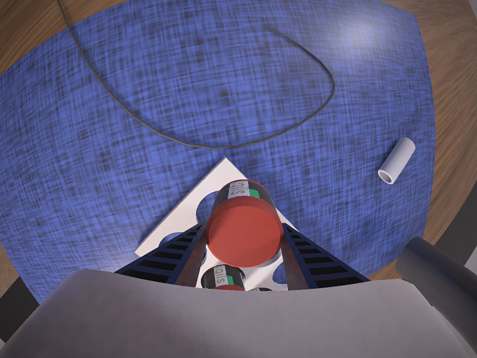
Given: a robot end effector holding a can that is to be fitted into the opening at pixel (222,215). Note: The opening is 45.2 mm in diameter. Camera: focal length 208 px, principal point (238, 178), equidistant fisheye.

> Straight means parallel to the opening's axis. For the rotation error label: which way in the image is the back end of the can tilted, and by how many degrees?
Left, 9°
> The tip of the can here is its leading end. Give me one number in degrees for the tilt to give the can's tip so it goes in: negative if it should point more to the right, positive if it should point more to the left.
+9°
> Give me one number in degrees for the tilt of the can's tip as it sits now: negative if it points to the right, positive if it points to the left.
-9°
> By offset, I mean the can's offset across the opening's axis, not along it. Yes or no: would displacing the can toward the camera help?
No
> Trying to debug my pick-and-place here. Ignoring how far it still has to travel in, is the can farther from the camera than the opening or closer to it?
Closer
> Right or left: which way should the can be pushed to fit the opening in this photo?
It should be pushed to the left.
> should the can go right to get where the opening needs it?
no
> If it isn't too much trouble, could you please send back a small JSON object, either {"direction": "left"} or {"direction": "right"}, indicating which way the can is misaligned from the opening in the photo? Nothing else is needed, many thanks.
{"direction": "right"}
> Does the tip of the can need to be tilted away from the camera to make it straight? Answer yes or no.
no
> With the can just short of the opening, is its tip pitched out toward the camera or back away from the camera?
Back away from the camera
